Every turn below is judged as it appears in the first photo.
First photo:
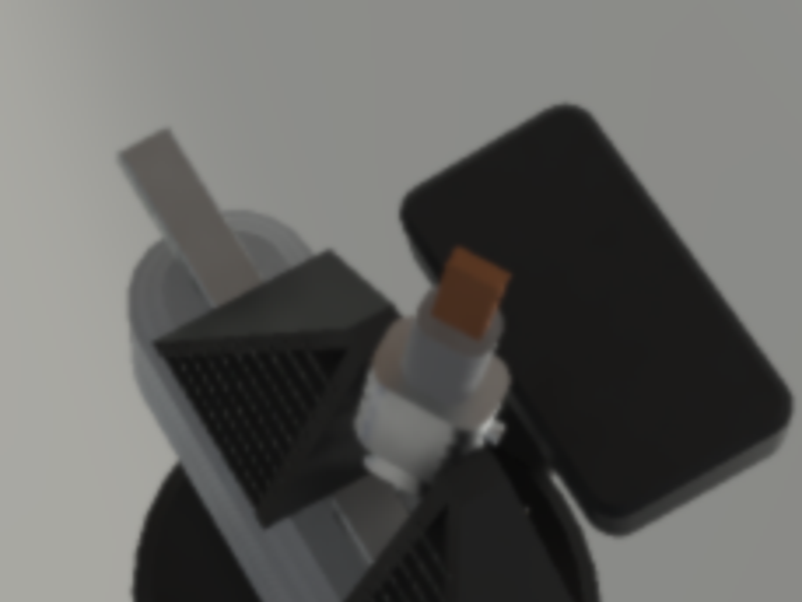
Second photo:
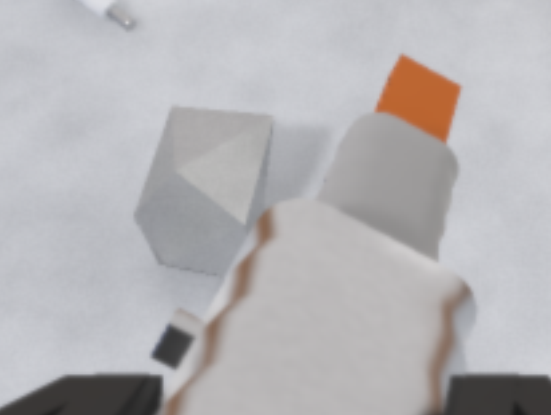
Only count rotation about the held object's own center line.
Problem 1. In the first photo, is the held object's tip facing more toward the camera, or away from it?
Toward
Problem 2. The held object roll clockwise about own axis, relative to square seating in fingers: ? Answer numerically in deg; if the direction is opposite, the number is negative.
-30
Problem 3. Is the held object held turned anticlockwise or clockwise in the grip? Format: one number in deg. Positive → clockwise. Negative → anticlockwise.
-30
